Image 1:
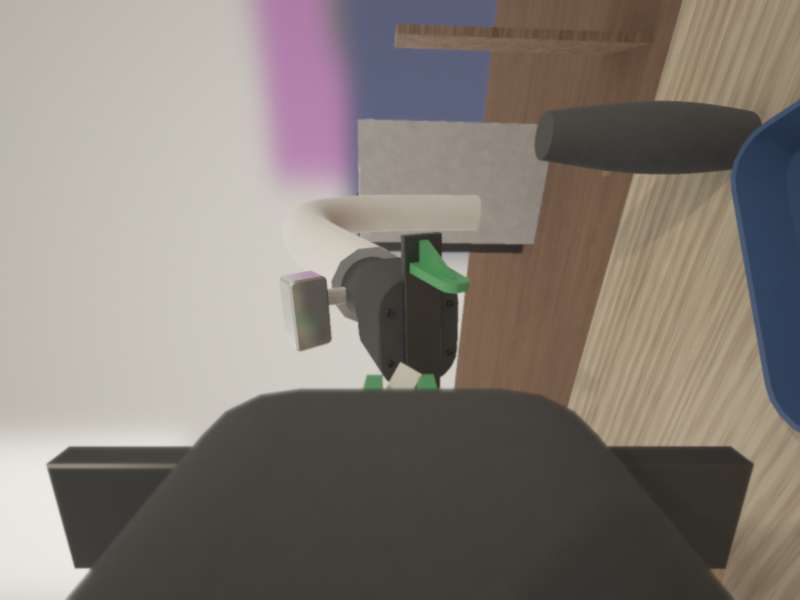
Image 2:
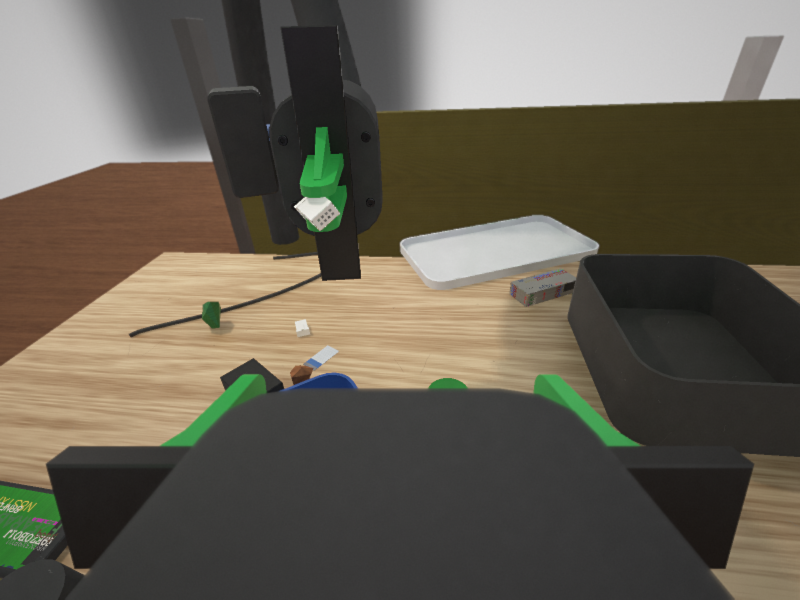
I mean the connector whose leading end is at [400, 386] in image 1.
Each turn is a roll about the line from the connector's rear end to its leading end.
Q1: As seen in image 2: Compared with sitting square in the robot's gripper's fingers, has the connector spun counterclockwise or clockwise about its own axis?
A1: Counterclockwise
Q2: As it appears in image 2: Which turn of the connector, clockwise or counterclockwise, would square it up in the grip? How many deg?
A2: Clockwise, 30°
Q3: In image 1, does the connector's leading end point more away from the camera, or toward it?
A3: Away
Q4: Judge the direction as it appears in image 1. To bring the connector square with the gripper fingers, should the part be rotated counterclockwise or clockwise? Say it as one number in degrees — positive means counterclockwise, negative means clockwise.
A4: 30
